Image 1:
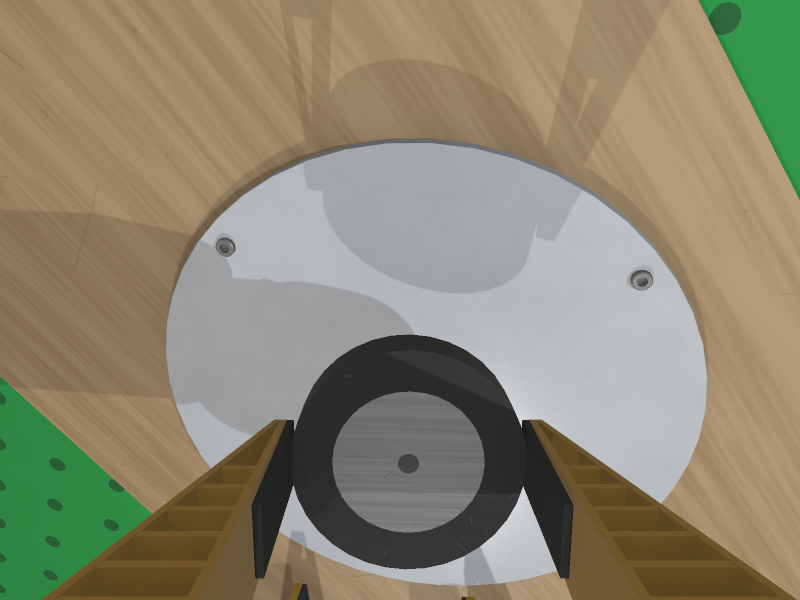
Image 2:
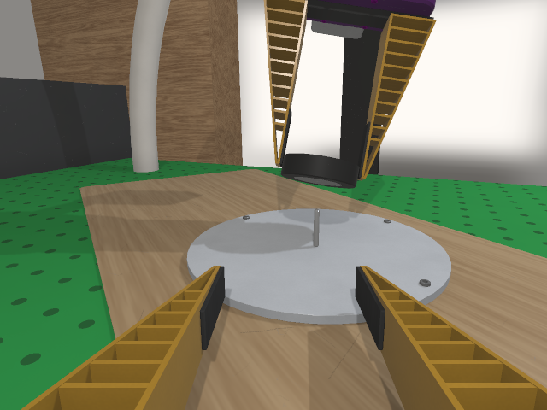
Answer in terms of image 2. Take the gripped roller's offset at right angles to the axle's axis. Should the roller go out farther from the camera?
No

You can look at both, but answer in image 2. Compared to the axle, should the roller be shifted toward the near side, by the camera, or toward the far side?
Toward the near side, 27.7 mm.

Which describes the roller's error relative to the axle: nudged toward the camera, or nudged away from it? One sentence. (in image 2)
It's nudged away from the camera.

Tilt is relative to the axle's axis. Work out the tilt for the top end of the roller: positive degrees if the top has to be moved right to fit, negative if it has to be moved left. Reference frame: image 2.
-8°

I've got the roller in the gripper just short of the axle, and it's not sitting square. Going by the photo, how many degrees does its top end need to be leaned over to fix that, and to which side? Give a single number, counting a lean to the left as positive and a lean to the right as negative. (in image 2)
8°

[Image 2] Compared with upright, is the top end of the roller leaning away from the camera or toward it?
away

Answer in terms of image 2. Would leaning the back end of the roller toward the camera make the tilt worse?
No
